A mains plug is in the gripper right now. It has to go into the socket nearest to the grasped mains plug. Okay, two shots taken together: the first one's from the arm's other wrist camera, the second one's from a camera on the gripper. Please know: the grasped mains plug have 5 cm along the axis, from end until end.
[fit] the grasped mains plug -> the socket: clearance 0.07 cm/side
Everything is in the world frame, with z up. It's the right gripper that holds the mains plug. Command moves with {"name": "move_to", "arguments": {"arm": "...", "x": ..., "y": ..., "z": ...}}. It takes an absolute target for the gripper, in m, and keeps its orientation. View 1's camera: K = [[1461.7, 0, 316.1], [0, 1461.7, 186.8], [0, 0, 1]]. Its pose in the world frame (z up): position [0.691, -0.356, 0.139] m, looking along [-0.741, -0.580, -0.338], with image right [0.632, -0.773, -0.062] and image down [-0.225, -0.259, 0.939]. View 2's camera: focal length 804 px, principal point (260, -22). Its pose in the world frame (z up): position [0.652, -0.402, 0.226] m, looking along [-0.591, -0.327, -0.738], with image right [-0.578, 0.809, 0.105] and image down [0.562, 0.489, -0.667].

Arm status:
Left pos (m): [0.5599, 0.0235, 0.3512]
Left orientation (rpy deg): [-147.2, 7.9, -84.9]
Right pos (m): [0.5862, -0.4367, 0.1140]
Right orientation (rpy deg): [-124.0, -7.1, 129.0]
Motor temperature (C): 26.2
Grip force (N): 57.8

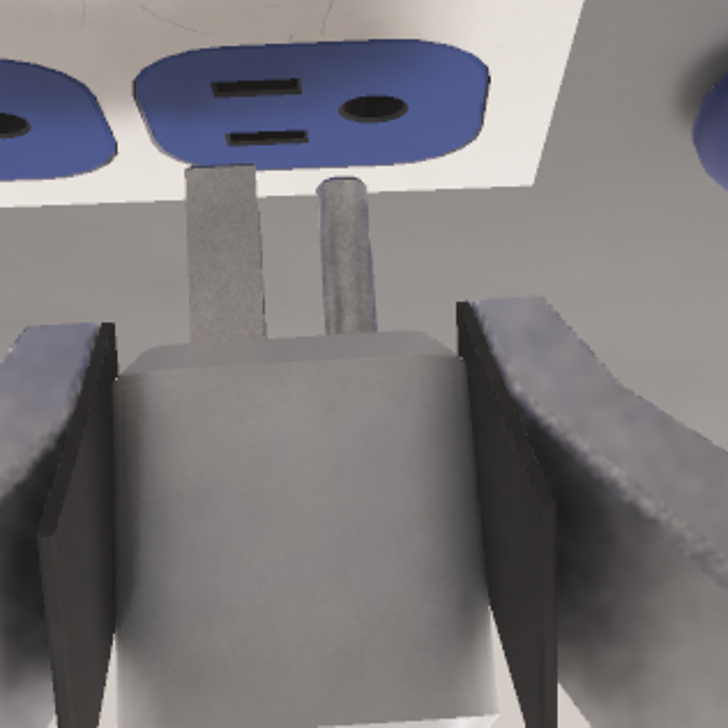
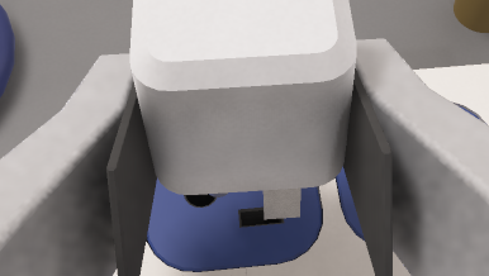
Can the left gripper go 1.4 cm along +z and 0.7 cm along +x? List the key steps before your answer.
Now at [0.5599, 0.0235, 0.3512]
Move by [0.0070, 0.0000, 0.0140]
x: 0.5599 + 0.0070 = 0.5669
y: 0.0235 + 0.0000 = 0.0235
z: 0.3512 + 0.0140 = 0.3652
Final answer: {"name": "move_to", "arguments": {"arm": "left", "x": 0.5669, "y": 0.0235, "z": 0.3652}}
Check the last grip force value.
57.8 N
